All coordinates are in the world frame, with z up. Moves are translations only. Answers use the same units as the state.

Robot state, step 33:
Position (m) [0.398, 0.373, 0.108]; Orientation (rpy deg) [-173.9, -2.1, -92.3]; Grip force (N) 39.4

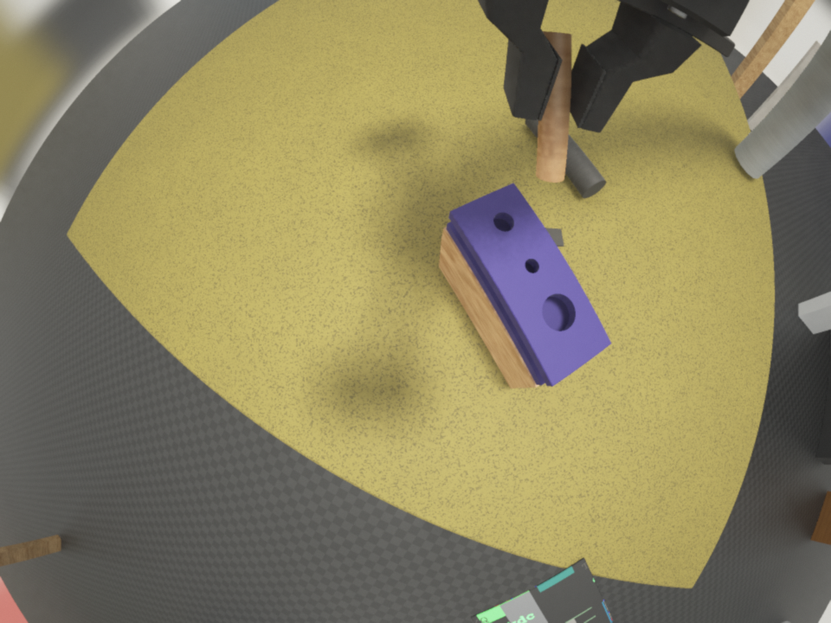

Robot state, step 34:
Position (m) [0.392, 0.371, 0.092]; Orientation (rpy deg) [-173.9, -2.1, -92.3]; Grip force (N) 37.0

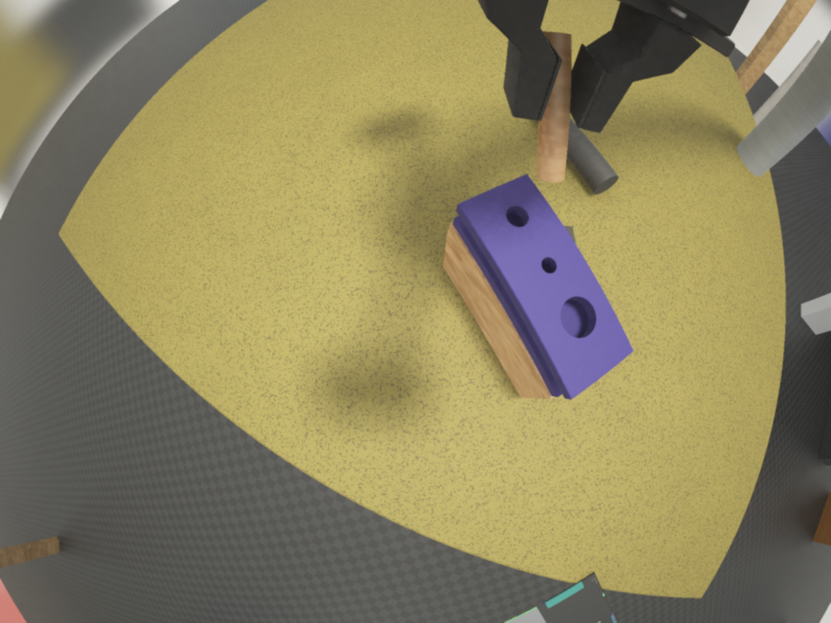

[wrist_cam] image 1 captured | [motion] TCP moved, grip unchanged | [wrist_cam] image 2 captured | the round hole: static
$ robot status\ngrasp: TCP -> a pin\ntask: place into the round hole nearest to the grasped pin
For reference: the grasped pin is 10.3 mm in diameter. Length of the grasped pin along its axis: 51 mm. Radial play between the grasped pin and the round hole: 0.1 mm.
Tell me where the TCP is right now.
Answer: [0.392, 0.371, 0.092]

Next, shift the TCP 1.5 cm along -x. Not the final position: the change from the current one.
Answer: [-0.015, 0.000, 0.000]
